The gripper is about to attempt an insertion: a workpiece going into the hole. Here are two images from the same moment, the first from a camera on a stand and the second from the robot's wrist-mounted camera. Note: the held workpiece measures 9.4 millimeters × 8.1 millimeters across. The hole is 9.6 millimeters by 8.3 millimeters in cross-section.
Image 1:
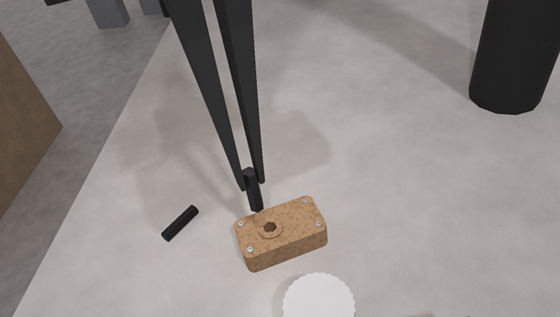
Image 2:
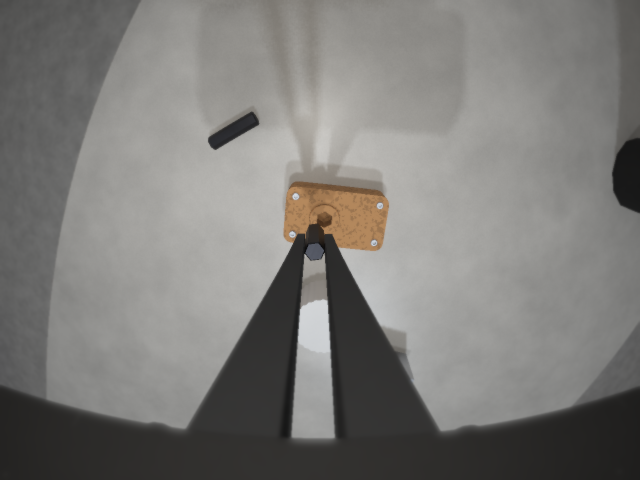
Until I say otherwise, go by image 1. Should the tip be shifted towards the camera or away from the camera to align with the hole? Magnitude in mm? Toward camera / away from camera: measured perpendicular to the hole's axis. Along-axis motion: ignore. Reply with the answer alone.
away, 0.6 mm
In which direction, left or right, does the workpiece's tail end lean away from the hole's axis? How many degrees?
right, 1°
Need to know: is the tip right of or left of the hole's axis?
left
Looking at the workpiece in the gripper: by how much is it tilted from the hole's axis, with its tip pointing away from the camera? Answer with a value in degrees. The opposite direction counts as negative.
-2
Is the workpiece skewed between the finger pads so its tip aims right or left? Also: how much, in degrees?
0°
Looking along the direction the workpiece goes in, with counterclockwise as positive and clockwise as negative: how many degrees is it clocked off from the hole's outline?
-16°
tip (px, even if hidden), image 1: (257, 207)
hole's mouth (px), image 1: (269, 226)
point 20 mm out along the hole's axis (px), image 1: (265, 208)
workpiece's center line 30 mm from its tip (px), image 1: (249, 174)
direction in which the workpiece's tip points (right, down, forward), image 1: [0.12, 0.73, 0.67]
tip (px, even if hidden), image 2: (314, 231)
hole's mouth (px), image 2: (324, 219)
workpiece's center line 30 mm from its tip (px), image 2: (314, 249)
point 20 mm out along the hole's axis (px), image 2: (324, 230)
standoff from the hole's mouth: 23.3 mm
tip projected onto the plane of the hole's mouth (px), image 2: (315, 219)
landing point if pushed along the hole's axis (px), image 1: (263, 229)
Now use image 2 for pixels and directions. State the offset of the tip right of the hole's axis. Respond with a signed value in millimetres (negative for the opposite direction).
-4.9
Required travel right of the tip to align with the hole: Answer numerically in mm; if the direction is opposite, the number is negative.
+4.9
